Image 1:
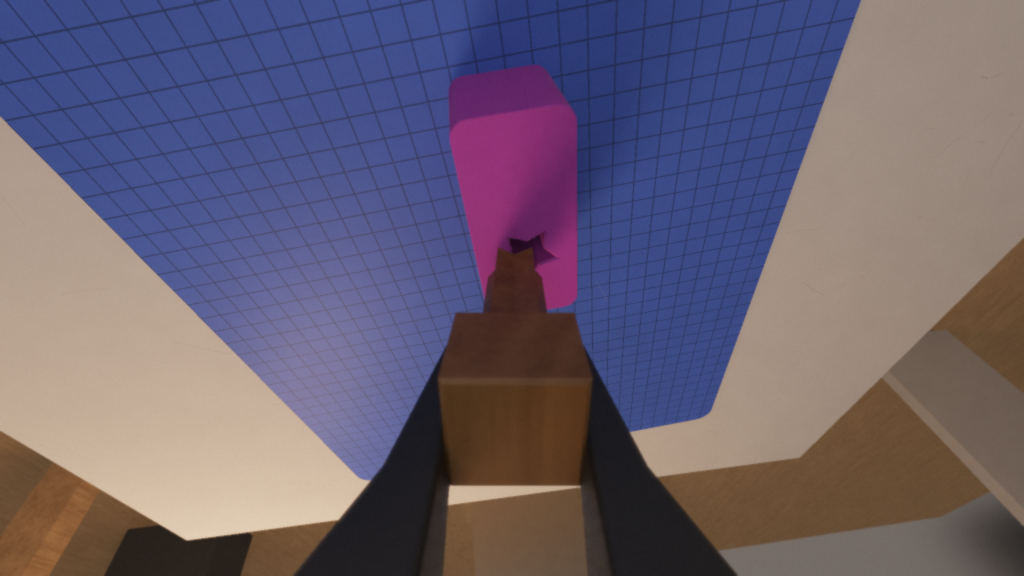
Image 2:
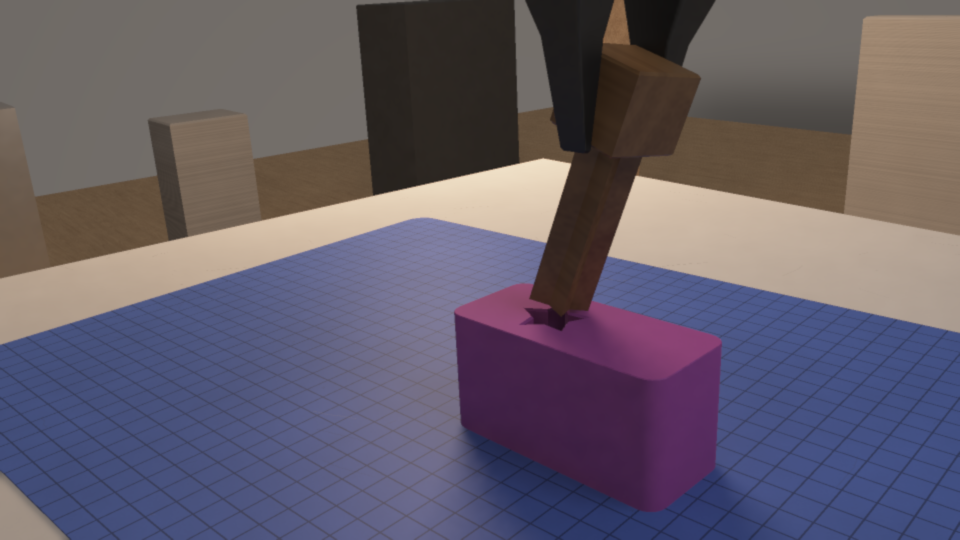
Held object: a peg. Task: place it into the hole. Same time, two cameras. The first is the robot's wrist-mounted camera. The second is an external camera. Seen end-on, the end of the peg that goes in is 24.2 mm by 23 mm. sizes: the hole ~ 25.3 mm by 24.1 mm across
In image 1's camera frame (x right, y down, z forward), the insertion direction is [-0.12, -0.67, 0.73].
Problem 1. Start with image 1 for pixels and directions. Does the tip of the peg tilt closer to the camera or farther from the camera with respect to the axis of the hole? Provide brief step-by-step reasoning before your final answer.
If it were straight, the peg would be seen about 40° from end-on
It's seen about 23° from end-on
Its tail end leans 40 - 23 = 17° closer to the camera, so its tip points farther from the camera
So: farther
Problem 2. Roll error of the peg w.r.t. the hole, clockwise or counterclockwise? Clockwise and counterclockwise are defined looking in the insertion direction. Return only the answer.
clockwise
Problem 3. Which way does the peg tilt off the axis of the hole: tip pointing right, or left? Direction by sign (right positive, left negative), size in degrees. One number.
4
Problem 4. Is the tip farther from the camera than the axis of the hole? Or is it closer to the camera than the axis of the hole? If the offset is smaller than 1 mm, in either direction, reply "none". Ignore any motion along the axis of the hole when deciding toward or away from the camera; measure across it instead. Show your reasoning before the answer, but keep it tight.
Image 1: tip at [514, 269], hole at [528, 255]
Image 2: tip at [557, 300], hole at [552, 316]
Let g be the gap along the axis, d the offset away from image 1's camera, and s the offset to the right in image 1
s ≈ -7.2 mm
In image 1 it looks 4.3 mm out along the axis: 0.63 g + 0.78 d + 0.02 s = 4.3
In image 2 it looks 6.5 mm out along the axis: 0.92 g + 0.23 d - 0.31 s = 6.5
Solving: g = 4.0 mm, d = 2.4 mm
So: farther
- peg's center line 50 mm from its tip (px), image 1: [515, 327]
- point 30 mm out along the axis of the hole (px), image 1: [540, 302]
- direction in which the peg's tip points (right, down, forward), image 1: [0.01, -0.43, 0.90]
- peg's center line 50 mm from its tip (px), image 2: [595, 185]
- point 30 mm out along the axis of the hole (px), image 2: [550, 243]
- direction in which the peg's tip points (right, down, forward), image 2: [-0.24, 0.86, 0.46]
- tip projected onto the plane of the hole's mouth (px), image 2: [557, 309]
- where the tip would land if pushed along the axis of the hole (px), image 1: [513, 263]
